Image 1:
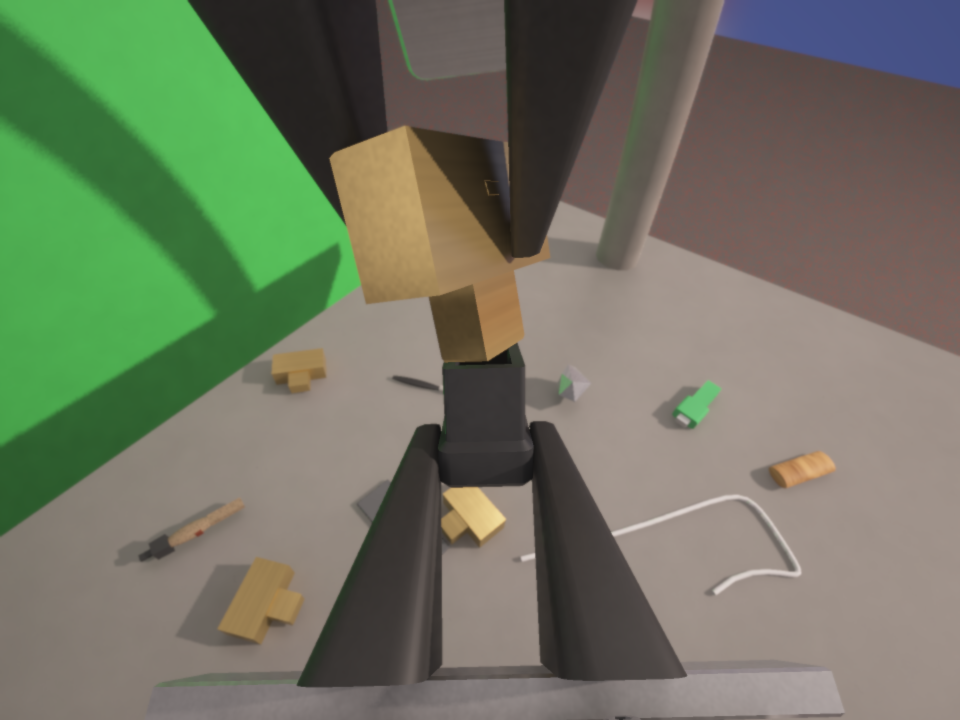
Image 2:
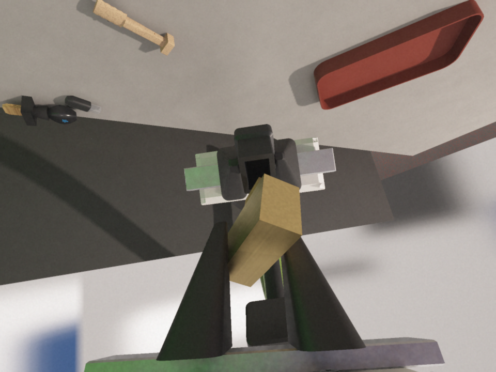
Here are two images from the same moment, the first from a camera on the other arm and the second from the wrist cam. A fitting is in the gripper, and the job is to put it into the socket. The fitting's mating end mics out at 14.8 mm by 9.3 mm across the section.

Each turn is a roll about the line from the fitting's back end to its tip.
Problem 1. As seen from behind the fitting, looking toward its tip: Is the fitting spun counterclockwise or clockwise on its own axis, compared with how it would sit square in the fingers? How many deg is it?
25.7° clockwise
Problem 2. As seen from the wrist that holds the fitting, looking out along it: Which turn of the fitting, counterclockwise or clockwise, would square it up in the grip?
counterclockwise
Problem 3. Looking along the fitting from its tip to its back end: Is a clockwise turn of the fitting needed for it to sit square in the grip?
yes
